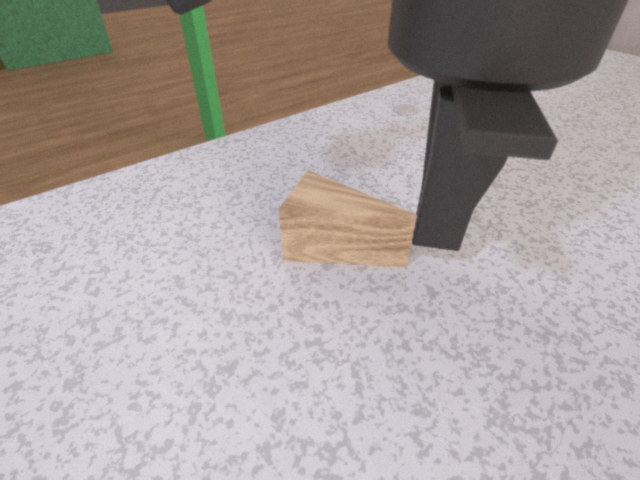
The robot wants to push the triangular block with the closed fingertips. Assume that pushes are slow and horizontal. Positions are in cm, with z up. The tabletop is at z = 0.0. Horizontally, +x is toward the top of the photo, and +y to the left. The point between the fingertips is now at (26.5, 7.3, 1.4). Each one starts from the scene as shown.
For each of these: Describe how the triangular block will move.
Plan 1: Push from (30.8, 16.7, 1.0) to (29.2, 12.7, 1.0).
It slides, and turns clockwise by about 25° (seen from above).
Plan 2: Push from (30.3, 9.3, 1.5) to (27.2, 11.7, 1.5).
It slides, and turns clockwise by about 15° (seen from above).
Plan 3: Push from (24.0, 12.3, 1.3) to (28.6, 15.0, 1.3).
It slides, and turns clockwise by about 40° (seen from above).
